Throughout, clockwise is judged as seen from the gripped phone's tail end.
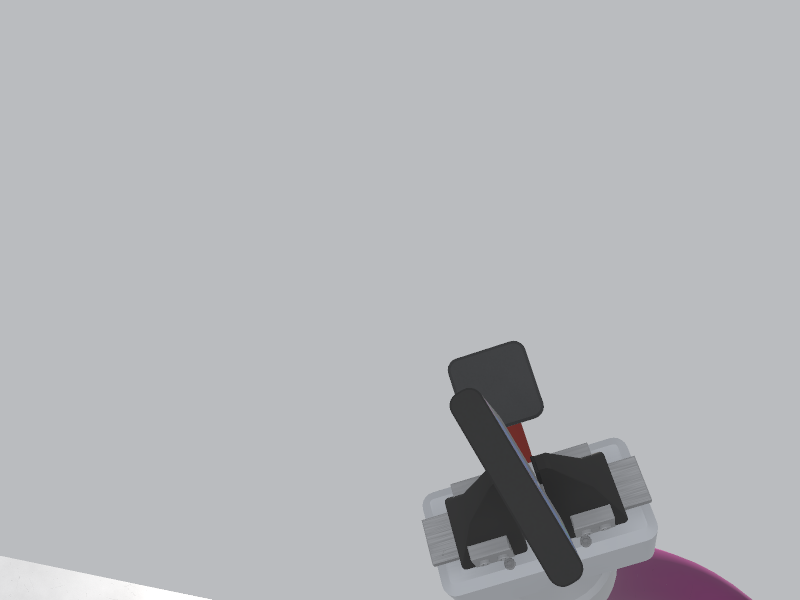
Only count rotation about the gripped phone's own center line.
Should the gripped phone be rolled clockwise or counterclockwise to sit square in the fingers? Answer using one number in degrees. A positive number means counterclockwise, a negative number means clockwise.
13.2
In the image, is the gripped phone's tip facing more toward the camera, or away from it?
Toward
